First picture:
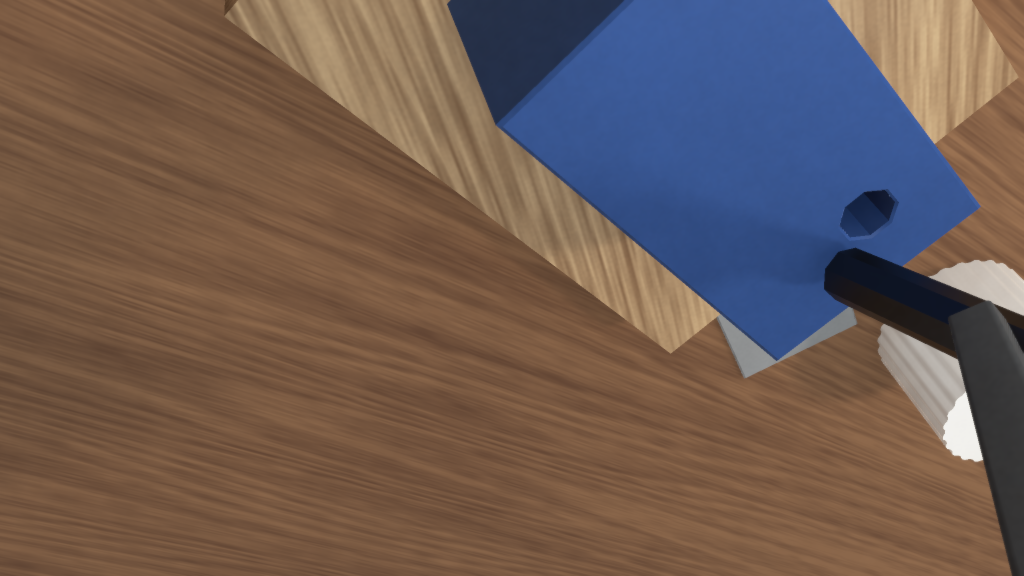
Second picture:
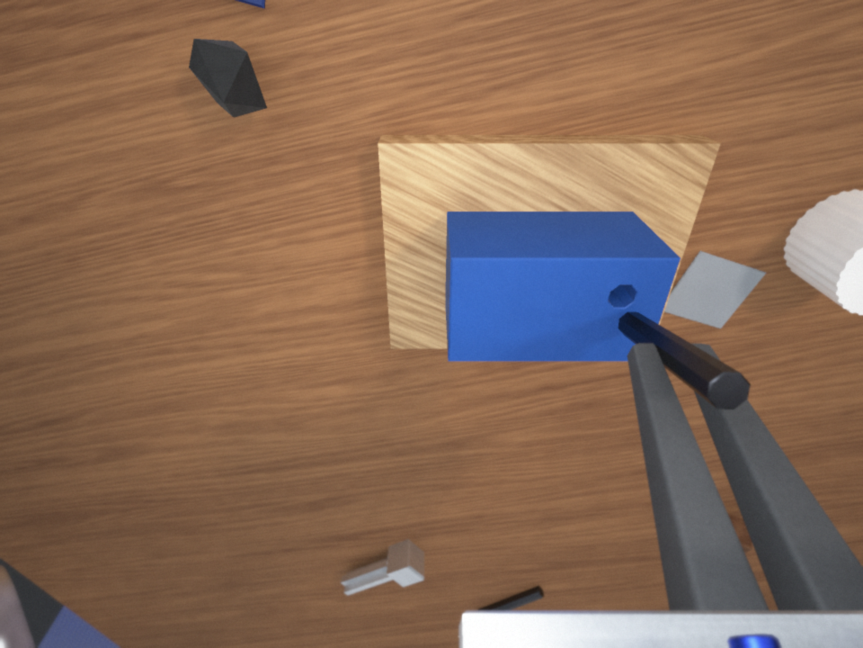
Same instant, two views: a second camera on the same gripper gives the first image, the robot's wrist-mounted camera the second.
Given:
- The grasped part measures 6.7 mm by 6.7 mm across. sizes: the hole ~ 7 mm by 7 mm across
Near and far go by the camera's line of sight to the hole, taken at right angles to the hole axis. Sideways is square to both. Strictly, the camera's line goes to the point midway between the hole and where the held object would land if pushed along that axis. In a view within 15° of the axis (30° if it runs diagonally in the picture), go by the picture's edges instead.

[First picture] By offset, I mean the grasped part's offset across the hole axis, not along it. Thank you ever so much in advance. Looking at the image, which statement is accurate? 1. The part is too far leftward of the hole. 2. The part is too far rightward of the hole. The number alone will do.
1
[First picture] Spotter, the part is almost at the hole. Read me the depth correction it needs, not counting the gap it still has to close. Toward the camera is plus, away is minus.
+3.3 mm
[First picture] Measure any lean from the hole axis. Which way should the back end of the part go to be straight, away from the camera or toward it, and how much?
Away from the camera, 6 degrees.
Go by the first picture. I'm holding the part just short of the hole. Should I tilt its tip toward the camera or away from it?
Toward the camera.
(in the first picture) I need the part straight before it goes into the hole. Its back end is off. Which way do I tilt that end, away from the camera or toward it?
Away from the camera.
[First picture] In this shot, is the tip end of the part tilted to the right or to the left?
It's tilted to the left.
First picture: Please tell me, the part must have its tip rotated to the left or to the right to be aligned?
To the right.
